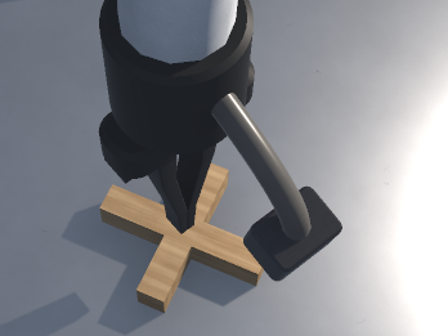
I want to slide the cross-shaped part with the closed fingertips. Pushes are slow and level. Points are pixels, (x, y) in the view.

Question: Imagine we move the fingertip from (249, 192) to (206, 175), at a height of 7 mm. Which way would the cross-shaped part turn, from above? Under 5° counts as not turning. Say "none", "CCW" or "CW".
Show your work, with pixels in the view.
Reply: In the view, it goes mostly left.
The center of mass is at (184, 235).
The push's line passes above the center of mass.
Pushing left, above the center of mass, turns it counterclockwise.
Answer: CCW
